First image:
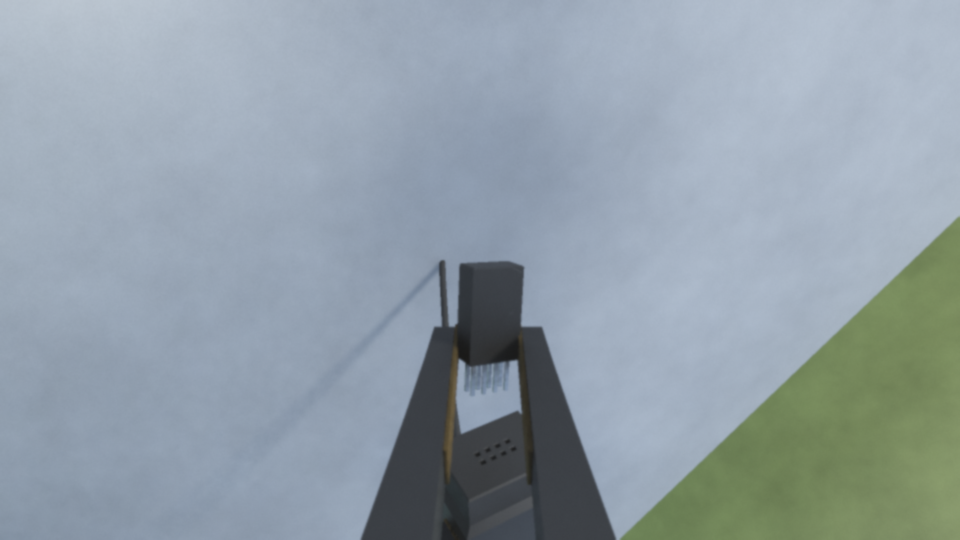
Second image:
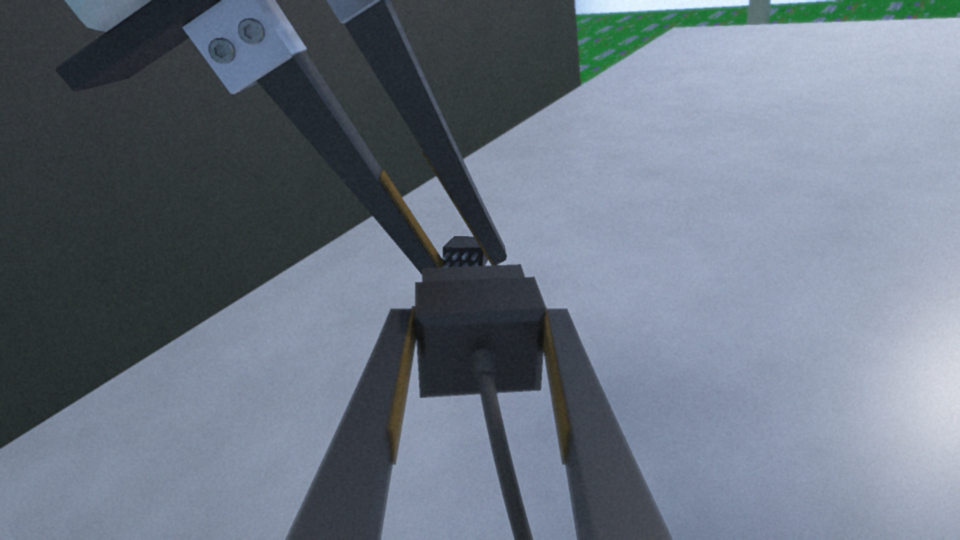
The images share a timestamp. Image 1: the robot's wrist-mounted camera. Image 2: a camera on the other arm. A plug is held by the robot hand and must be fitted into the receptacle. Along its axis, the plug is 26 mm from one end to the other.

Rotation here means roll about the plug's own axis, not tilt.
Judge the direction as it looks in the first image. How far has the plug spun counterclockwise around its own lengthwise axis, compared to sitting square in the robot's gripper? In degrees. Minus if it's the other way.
28
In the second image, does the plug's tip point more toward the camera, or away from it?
toward
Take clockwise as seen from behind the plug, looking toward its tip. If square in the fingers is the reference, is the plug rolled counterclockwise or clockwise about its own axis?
counterclockwise
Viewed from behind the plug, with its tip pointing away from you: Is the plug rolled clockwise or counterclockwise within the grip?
counterclockwise
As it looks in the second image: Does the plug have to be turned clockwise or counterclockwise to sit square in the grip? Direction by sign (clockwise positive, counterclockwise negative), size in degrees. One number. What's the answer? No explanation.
-28
